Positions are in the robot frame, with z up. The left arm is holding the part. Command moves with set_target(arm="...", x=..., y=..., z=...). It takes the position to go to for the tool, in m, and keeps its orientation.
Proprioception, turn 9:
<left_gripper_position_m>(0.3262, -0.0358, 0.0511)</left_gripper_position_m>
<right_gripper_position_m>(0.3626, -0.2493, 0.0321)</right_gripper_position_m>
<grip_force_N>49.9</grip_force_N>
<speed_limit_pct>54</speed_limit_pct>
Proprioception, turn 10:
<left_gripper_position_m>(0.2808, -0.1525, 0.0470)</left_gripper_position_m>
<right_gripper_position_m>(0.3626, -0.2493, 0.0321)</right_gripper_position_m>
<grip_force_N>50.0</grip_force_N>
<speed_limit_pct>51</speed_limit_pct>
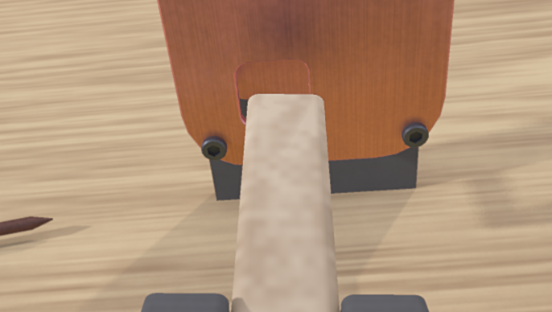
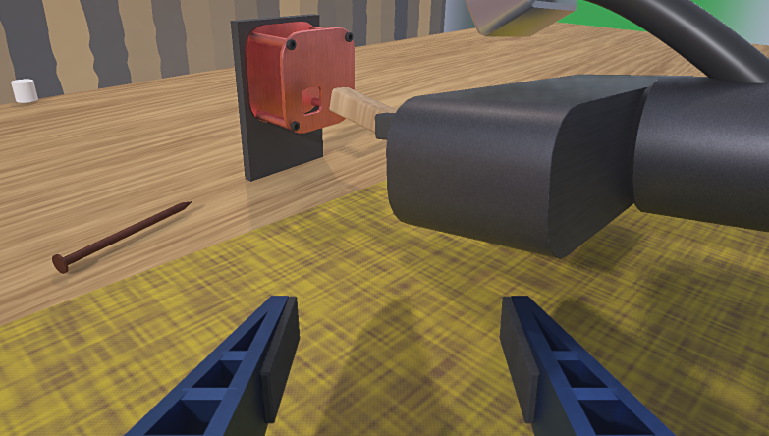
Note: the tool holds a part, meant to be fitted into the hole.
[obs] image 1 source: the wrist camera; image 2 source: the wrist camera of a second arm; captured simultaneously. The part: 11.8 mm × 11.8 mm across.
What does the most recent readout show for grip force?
50.0 N
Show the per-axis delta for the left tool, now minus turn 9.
(-0.0454, -0.1167, -0.0041)
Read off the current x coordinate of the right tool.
0.3626 m
